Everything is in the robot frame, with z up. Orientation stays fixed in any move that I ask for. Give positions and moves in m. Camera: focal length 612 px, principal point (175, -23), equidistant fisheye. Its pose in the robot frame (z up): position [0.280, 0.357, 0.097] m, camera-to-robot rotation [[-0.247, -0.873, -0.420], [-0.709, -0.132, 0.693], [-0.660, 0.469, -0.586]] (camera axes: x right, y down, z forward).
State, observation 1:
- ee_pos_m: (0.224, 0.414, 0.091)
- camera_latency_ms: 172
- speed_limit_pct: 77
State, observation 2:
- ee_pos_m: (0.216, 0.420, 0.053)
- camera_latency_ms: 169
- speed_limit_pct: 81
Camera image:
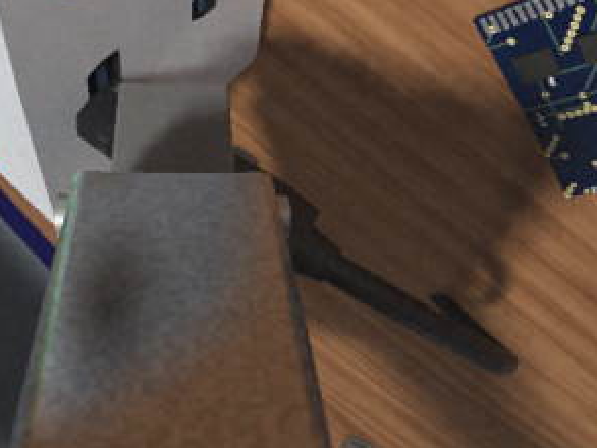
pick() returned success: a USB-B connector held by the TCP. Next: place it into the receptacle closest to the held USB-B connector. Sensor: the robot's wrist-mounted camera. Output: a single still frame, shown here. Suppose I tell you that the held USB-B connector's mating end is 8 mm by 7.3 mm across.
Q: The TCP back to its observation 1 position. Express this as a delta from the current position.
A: (0.008, -0.006, 0.038)
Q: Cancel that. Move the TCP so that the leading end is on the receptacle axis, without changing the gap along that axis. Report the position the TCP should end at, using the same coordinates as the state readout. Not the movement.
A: (0.220, 0.419, 0.048)
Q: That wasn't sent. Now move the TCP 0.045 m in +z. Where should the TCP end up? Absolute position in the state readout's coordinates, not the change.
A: (0.216, 0.420, 0.098)
